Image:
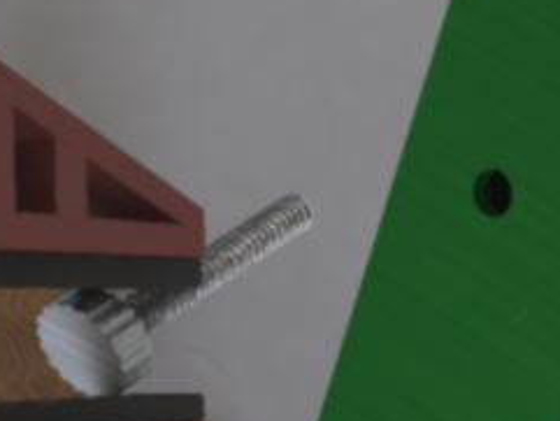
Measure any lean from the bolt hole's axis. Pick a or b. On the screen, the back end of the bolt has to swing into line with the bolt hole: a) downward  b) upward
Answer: b
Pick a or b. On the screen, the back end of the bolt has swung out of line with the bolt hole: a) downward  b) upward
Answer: a
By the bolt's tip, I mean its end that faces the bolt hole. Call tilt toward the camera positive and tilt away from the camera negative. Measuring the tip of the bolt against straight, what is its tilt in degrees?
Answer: +2°
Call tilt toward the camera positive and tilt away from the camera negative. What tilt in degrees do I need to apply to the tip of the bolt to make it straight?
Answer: -2°
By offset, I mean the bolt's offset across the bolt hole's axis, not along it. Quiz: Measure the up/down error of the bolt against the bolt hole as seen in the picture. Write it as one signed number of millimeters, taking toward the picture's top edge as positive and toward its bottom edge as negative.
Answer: +0.7 mm
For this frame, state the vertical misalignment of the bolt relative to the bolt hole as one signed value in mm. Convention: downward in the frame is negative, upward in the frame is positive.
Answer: +0.7 mm
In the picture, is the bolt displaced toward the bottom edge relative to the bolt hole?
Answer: No
